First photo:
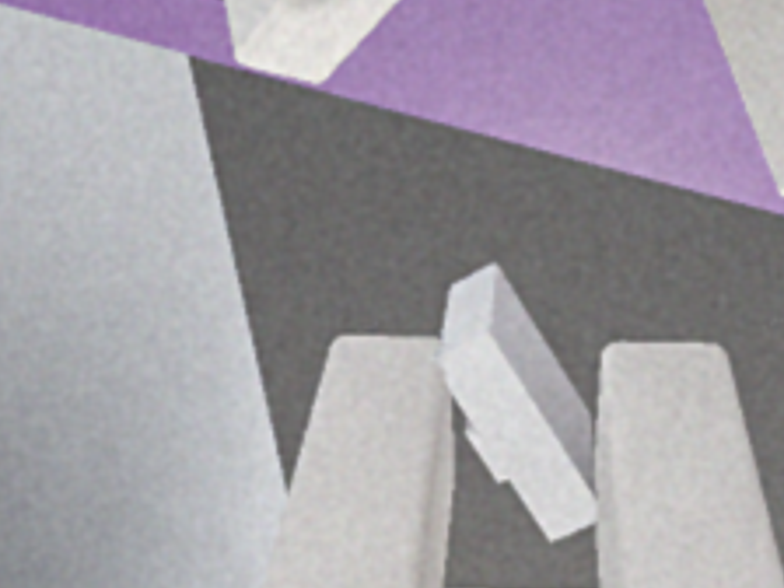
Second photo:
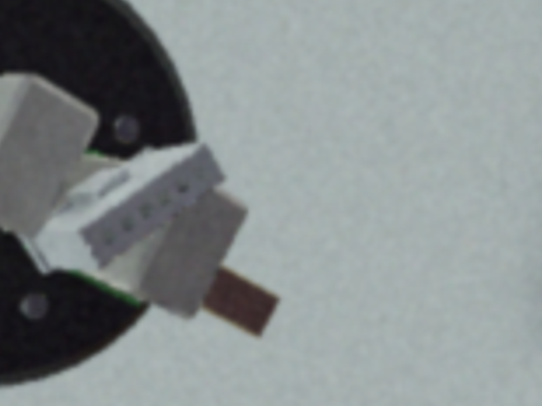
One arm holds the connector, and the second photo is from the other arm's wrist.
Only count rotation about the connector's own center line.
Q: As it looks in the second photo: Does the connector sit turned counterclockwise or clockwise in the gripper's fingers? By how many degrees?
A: clockwise, 30°
